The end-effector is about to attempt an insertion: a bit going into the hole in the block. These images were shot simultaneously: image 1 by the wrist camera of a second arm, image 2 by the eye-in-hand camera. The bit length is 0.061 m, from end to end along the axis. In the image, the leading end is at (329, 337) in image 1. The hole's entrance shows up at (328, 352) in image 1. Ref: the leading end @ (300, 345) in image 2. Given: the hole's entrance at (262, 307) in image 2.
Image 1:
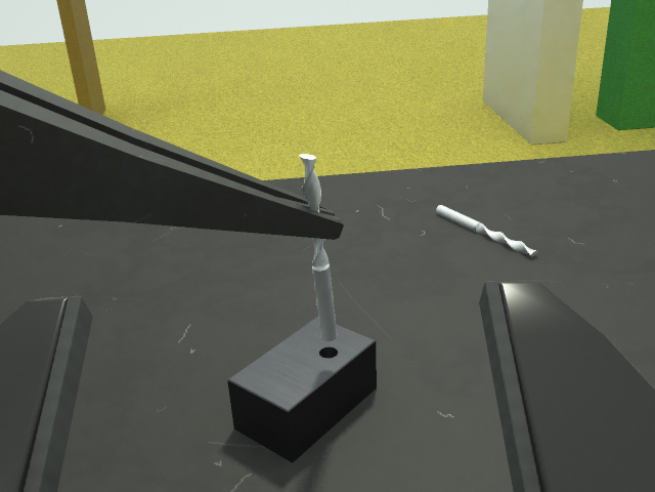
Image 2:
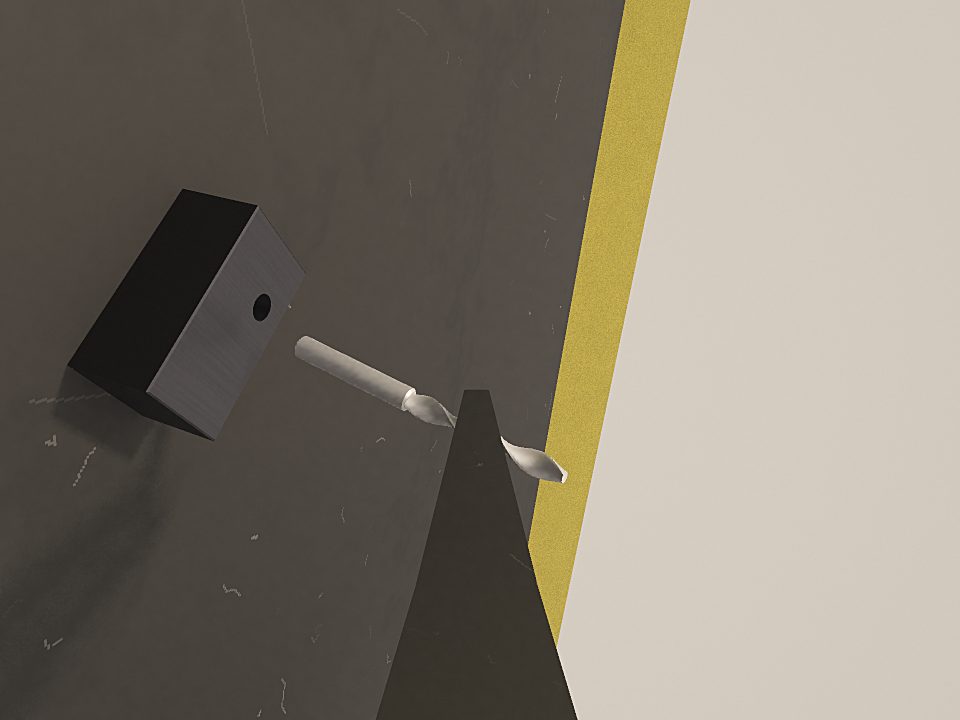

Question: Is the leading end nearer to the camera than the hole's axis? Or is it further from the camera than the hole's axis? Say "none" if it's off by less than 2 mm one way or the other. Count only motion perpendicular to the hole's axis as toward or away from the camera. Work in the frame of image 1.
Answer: Nearer
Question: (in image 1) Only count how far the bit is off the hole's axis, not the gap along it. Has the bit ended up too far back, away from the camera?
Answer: No
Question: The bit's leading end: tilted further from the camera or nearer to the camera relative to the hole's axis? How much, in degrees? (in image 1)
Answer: Further, 9°
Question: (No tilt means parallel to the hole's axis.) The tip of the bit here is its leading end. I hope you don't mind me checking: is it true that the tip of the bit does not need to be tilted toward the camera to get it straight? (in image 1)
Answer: No
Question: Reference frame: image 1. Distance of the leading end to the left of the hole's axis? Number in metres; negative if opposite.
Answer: -0.0005
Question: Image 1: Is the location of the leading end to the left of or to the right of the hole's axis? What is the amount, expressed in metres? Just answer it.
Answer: Right, 0.0005 m
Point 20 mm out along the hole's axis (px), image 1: (325, 297)
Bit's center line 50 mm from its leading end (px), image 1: (312, 193)
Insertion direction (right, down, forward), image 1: [0.04, 0.89, 0.46]
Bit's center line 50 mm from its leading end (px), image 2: (513, 451)
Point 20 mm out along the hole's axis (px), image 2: (344, 330)
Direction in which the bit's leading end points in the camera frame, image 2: [-0.86, -0.40, 0.32]
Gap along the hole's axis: 0.0099 m
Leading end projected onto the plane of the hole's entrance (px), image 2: (261, 334)
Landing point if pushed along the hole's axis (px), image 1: (330, 364)
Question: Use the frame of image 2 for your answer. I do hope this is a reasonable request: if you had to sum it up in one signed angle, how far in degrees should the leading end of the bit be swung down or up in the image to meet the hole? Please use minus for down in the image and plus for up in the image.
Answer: -9°
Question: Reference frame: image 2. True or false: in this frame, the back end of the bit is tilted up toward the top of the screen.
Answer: False
